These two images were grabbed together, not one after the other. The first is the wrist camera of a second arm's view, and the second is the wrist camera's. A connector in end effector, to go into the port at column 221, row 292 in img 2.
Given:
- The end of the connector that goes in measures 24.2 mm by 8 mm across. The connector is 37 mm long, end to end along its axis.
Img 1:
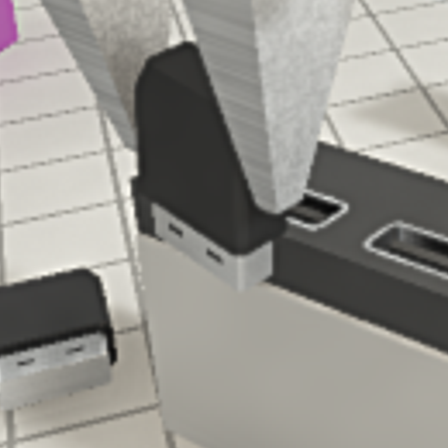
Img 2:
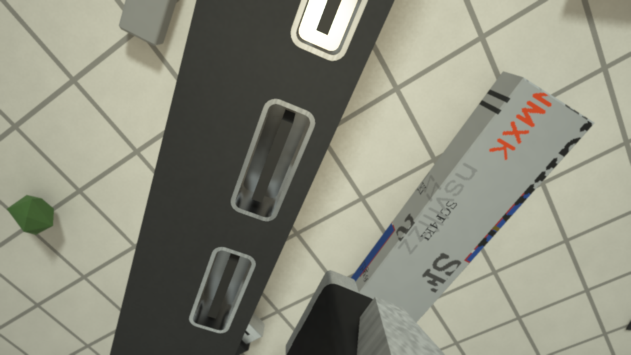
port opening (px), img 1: [283, 200]
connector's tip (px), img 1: [212, 253]
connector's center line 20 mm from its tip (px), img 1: [211, 160]
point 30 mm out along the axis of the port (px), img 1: [267, 60]
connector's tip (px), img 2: [319, 314]
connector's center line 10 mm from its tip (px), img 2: [323, 344]
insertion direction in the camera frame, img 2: [0.01, -0.41, 0.91]
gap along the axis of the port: 3.1 mm
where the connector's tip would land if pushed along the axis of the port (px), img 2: [319, 305]
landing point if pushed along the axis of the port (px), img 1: [214, 268]
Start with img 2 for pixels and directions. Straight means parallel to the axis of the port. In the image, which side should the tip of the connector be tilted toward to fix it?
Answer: Right
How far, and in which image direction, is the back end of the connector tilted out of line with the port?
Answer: 3° to the right
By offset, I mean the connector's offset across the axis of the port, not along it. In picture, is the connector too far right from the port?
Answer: Yes
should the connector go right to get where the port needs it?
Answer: no
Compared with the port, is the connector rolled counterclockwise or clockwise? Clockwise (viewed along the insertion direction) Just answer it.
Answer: clockwise
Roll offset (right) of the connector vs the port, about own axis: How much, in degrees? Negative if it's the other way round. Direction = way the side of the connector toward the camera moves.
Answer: 4
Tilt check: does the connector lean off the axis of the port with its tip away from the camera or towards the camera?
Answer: away
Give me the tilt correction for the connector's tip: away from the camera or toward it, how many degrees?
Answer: Toward the camera, 9°
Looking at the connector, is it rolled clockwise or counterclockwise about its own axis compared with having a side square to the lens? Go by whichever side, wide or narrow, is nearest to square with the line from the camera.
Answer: clockwise
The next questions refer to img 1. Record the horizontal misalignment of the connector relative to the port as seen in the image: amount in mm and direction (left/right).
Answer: 14.1 mm left
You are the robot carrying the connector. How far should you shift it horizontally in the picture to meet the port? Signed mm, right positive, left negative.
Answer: +14.1 mm
